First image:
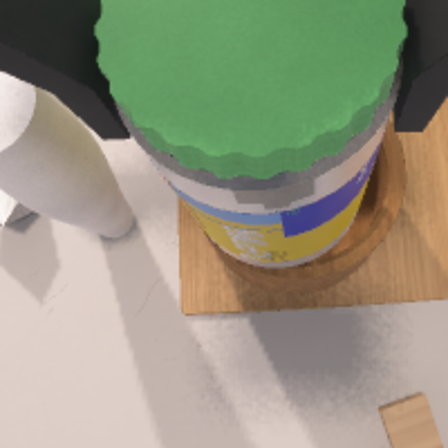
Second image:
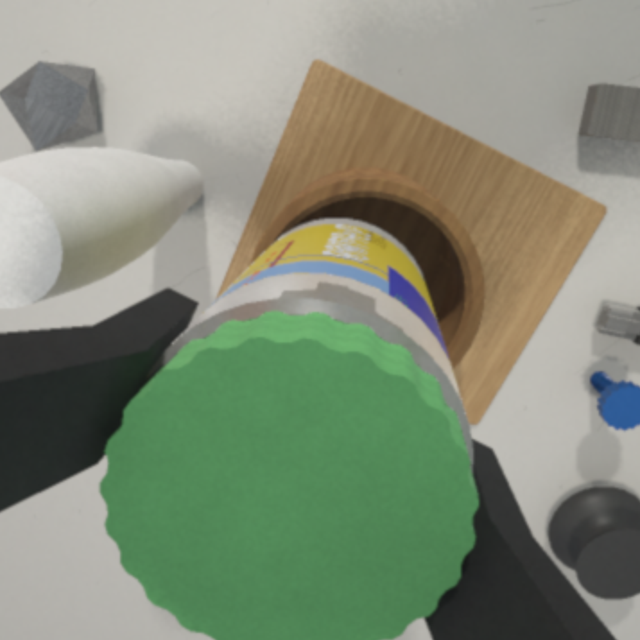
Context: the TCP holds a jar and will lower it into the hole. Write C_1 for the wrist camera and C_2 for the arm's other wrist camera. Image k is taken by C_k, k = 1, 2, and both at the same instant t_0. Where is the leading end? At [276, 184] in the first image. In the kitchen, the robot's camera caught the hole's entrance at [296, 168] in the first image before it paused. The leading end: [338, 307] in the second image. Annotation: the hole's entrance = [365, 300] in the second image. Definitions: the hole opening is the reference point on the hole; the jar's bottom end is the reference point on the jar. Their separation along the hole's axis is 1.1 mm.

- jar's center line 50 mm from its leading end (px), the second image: [324, 365]
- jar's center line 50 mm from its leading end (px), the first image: [267, 130]
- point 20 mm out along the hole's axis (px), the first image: [297, 148]
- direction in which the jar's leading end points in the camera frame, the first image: [0.00, 0.20, 0.98]

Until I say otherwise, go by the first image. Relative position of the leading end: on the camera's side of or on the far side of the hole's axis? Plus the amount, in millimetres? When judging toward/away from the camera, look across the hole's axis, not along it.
camera's side, 6 mm

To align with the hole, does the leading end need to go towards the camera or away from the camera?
away
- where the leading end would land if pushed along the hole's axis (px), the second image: [338, 306]
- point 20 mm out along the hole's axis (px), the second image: [366, 319]

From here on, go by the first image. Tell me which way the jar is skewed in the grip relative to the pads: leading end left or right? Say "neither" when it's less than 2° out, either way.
neither

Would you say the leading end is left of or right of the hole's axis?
left

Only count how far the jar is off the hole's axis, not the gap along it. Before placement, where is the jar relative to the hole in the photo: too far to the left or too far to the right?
It's too far to the left.
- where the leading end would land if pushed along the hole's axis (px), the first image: [276, 185]
